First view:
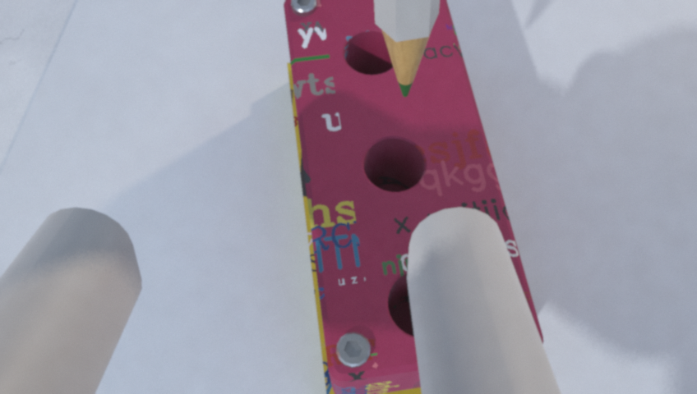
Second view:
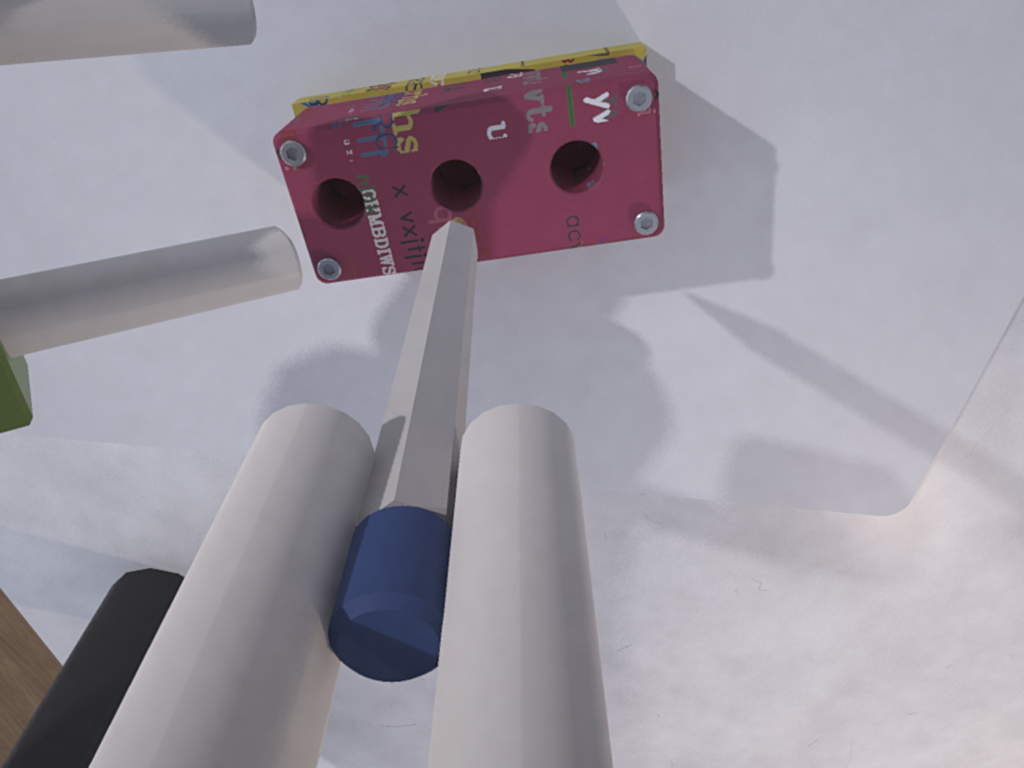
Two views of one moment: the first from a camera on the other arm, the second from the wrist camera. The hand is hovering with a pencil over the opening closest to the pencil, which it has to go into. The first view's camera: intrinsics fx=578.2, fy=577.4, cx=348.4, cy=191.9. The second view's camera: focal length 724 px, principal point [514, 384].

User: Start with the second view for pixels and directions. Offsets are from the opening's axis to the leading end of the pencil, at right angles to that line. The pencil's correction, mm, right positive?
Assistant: -2.5 mm
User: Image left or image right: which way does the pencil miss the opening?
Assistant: Image right
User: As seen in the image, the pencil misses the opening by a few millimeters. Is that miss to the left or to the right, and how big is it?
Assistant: To the right, 2.5 mm
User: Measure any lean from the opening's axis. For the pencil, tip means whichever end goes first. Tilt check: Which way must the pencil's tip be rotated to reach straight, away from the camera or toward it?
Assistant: The tip must be rotated 4° toward the camera.
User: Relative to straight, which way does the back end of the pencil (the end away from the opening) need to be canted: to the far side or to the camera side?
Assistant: Far side
